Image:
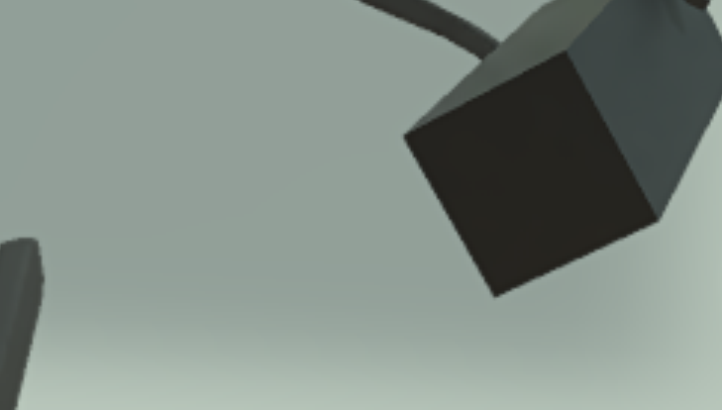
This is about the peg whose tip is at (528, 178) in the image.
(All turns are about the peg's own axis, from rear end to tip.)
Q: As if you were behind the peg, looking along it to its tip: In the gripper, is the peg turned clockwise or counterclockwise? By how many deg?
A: counterclockwise, 21°
